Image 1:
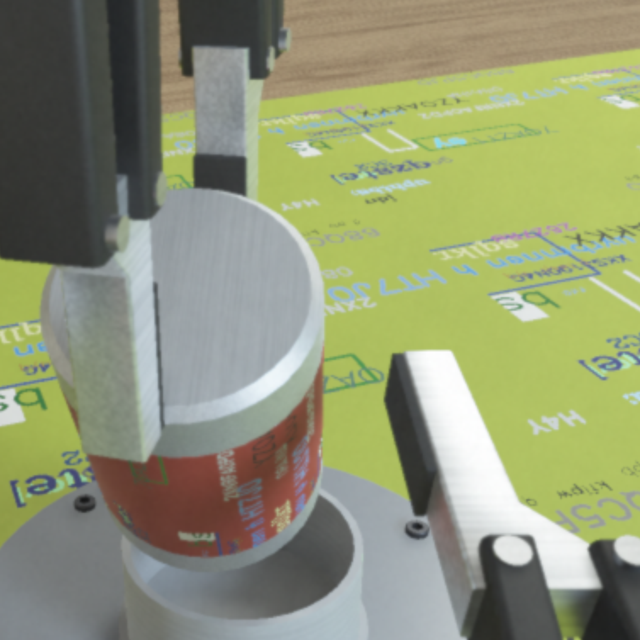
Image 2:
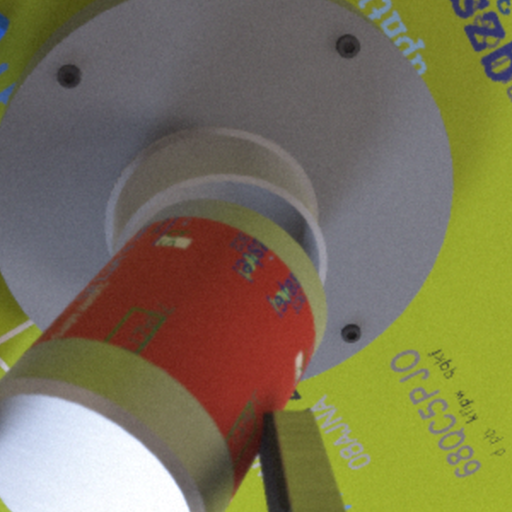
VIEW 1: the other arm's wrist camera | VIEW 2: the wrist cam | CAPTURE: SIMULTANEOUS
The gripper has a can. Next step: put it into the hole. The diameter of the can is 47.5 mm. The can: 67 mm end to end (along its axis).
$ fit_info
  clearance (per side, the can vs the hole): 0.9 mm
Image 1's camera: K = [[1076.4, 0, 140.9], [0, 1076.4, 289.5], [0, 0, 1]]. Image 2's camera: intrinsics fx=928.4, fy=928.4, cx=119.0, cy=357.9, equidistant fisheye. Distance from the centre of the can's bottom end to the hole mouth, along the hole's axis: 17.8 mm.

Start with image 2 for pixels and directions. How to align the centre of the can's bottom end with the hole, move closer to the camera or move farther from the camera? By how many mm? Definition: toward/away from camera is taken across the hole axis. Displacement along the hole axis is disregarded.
6.4 mm farther

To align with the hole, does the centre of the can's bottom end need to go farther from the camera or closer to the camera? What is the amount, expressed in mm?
6.4 mm farther

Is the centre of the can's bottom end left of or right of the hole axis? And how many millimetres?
1.3 mm right

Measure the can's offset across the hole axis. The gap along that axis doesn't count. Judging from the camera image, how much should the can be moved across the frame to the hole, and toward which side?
1.3 mm toward the left
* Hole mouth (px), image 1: (240, 539)
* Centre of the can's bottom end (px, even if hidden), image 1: (210, 468)
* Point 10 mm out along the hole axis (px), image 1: (240, 503)
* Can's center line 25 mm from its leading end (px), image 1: (200, 412)
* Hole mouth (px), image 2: (220, 271)
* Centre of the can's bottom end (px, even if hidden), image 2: (229, 288)
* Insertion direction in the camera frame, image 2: [0.00, -0.60, 0.80]
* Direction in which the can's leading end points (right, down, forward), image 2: [0.47, -0.58, 0.66]
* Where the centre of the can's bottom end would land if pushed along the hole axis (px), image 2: (221, 248)
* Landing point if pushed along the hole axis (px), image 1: (212, 534)

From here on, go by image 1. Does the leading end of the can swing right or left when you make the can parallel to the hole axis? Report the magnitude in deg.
3° left

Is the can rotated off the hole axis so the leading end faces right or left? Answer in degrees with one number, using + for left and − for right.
-3
